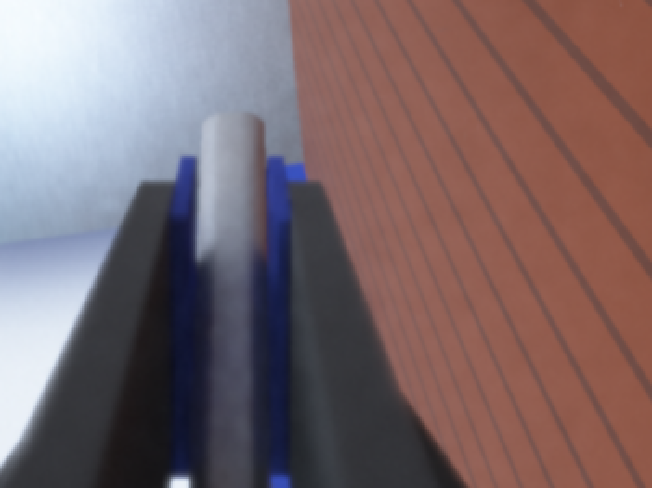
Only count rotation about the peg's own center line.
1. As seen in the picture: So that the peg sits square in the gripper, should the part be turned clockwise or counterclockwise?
clockwise
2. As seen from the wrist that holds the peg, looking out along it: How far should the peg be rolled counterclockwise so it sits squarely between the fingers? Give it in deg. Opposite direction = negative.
-5
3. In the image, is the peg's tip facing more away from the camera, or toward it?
away
